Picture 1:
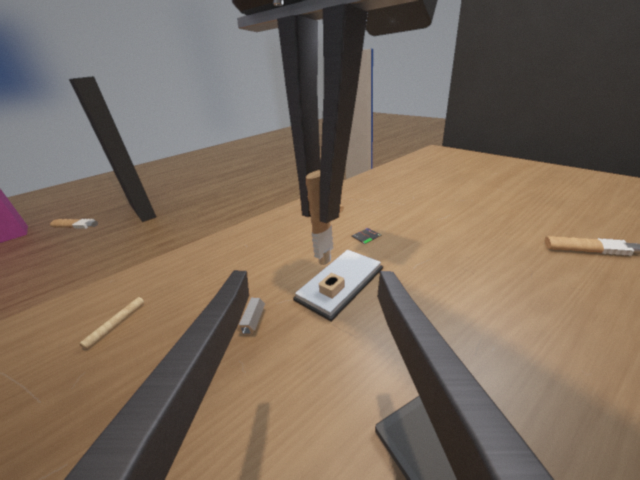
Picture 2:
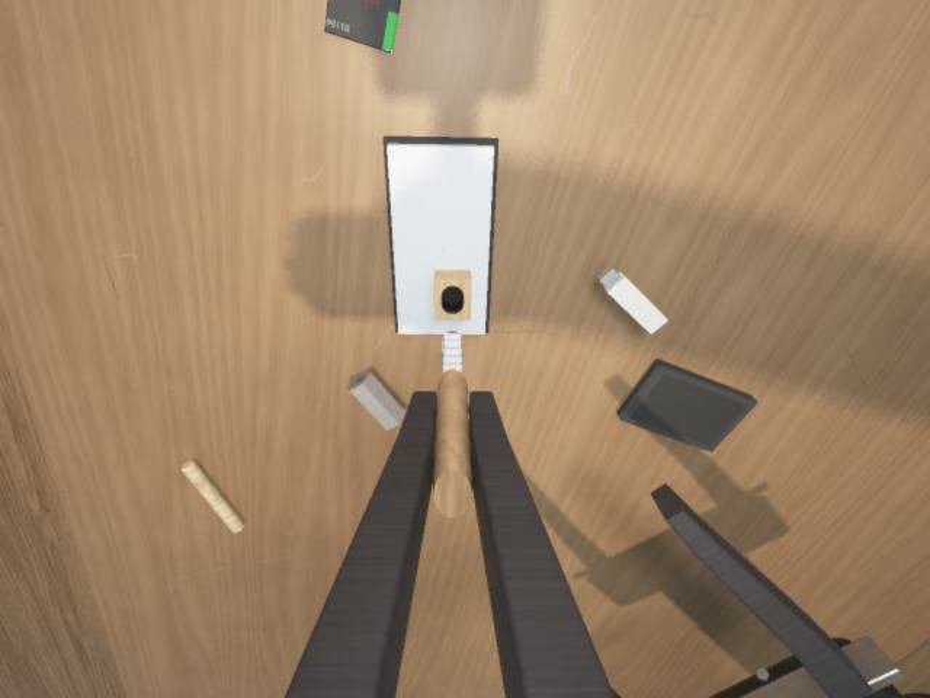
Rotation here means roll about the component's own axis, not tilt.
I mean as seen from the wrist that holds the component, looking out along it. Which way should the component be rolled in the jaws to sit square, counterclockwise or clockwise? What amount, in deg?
0 deg
